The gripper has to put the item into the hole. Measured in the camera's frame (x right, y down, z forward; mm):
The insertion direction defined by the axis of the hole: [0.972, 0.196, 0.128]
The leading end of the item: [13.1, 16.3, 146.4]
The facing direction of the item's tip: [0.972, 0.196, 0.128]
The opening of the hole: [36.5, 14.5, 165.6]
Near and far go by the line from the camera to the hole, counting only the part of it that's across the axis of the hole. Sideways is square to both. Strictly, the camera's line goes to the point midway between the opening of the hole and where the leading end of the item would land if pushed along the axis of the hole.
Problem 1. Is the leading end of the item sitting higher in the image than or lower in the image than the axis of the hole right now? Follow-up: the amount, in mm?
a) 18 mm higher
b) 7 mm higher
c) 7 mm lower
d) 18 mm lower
c
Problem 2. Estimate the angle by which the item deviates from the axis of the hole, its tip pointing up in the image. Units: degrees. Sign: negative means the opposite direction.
0.0
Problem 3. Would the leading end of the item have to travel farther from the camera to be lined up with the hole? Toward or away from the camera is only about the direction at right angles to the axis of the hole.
yes
